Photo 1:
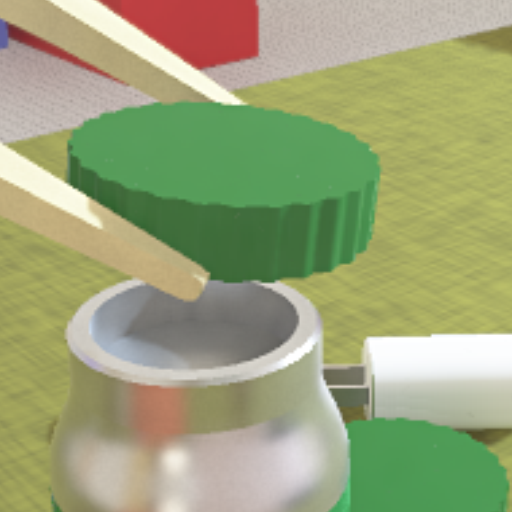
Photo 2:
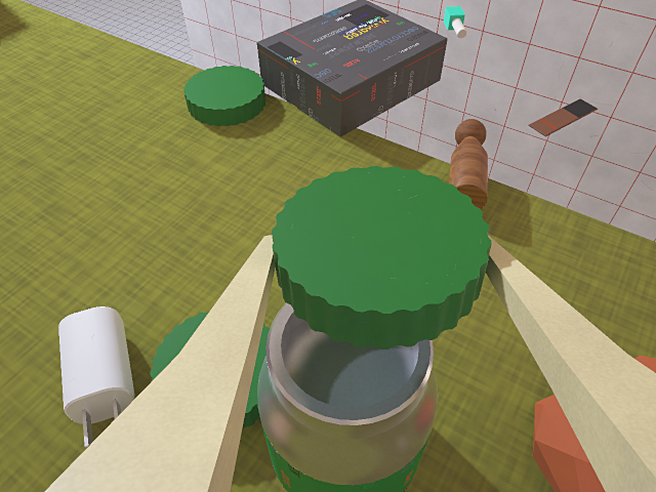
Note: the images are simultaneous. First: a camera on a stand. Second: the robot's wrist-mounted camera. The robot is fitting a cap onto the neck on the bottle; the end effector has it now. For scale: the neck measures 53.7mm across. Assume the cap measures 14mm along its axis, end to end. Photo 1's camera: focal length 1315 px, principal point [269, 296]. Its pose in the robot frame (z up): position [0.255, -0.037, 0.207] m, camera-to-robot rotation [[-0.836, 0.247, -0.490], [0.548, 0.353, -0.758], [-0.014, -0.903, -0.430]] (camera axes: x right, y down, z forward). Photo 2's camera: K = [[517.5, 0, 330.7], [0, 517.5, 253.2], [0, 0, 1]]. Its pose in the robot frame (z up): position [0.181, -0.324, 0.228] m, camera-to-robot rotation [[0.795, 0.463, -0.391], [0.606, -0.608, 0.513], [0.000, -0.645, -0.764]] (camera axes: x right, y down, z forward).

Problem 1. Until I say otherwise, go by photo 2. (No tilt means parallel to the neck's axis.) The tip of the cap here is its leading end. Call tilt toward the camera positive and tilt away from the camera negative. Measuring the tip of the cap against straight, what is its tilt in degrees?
+5°
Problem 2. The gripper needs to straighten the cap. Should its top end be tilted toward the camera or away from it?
toward
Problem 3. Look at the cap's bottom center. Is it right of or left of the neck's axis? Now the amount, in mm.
Right, 6.7 mm
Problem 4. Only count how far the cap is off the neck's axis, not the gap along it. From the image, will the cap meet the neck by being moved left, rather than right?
Yes
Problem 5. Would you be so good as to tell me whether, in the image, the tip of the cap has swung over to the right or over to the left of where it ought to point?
It has swung 3° over to the right.
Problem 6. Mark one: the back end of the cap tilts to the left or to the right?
left
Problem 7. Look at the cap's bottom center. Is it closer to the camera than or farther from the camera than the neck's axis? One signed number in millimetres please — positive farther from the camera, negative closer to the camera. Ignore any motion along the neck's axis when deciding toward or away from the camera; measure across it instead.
10.6
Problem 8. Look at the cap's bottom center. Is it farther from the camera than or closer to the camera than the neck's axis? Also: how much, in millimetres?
Farther, 10.6 mm
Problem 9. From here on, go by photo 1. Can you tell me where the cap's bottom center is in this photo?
[220, 218]
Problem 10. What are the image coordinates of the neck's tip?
[194, 319]
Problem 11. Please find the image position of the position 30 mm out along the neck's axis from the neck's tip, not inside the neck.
[188, 185]
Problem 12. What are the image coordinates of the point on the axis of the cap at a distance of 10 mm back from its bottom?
[223, 170]
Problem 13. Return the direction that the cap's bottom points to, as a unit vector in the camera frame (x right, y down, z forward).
[-0.09, 0.90, 0.43]
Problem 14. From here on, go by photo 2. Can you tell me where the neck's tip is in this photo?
[349, 342]
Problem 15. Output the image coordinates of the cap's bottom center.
[378, 265]
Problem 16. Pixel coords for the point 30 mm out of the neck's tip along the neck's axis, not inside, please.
[352, 286]
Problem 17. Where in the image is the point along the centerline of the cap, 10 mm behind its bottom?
[379, 240]
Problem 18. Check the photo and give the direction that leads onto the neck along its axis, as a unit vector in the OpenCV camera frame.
[0.00, 0.65, 0.76]
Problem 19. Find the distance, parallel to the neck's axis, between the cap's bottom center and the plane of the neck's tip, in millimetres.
27.2 mm
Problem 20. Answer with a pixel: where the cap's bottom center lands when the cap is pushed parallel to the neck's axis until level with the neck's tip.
[372, 316]
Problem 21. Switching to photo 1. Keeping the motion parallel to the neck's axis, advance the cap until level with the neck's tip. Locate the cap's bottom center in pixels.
[224, 343]
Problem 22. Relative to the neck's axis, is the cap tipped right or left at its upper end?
Right
